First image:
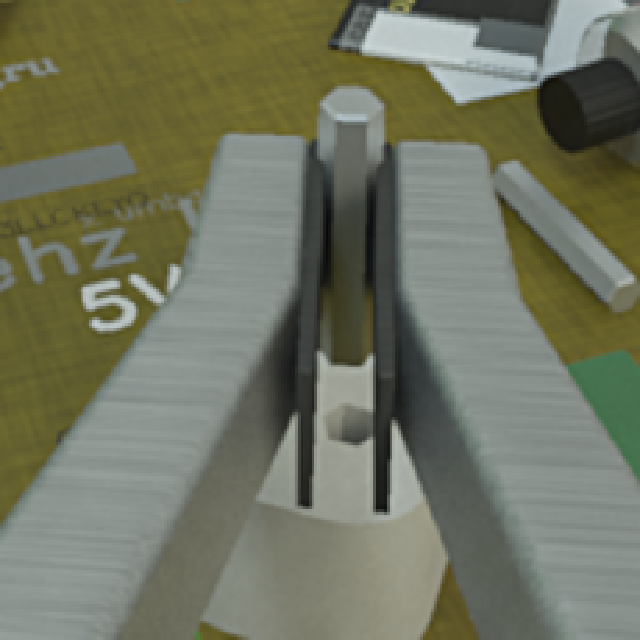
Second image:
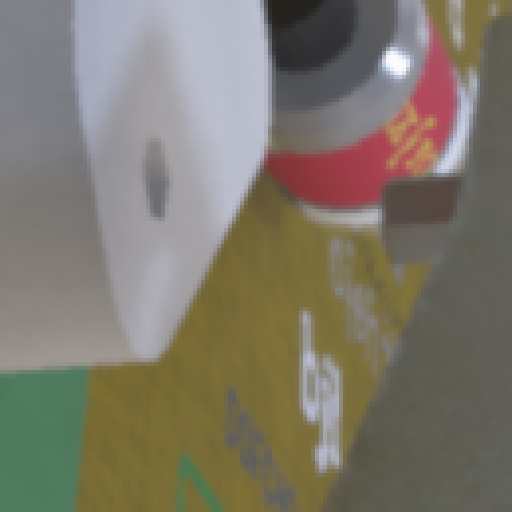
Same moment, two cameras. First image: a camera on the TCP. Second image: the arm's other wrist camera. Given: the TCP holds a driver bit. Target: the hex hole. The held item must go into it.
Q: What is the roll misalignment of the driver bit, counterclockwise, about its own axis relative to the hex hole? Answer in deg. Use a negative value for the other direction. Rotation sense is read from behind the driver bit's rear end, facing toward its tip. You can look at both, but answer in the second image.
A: 15

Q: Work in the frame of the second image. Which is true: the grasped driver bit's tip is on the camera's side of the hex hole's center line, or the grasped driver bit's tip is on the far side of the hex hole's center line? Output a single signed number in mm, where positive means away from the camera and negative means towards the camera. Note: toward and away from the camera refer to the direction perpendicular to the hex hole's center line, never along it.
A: -7.4

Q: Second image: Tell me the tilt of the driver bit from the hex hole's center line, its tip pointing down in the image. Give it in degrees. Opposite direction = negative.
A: 0

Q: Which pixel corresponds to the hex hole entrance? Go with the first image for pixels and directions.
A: (350, 424)

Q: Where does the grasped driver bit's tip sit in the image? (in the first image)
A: (346, 350)

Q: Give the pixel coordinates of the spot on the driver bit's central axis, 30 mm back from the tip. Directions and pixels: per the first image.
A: (351, 123)

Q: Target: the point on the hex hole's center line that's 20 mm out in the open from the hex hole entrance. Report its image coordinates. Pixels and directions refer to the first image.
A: (353, 292)

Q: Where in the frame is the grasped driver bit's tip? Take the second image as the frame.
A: (387, 221)

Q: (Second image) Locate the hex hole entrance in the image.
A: (156, 176)

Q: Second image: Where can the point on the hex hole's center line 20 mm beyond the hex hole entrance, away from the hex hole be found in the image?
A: (413, 154)

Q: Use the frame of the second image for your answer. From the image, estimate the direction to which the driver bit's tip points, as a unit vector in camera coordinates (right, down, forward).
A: [-0.98, 0.12, 0.18]

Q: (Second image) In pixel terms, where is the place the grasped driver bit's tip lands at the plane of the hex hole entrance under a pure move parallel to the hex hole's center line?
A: (131, 242)

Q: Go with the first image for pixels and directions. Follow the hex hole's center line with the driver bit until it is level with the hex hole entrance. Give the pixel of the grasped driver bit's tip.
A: (343, 479)

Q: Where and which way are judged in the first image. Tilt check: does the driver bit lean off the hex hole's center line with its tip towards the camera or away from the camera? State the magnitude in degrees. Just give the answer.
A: 0 degrees
